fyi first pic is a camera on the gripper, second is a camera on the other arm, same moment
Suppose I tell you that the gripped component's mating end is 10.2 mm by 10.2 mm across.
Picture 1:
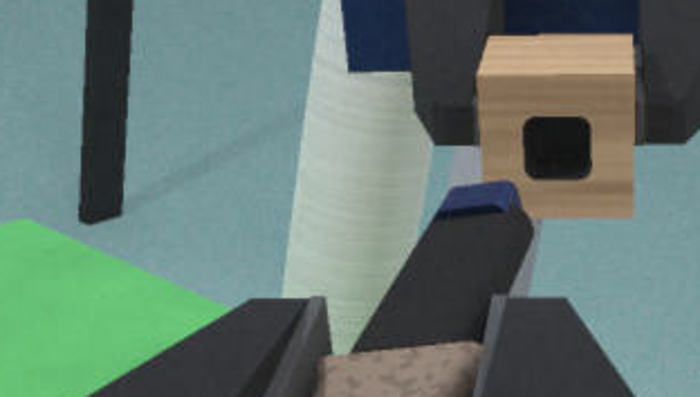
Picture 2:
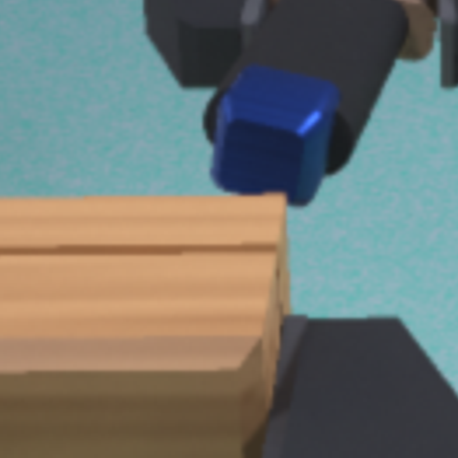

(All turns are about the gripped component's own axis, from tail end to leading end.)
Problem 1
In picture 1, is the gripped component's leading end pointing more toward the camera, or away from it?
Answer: Away

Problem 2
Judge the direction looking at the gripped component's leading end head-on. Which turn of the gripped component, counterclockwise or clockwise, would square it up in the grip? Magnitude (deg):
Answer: Counterclockwise, 11°

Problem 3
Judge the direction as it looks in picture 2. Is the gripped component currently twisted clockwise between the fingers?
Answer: Yes
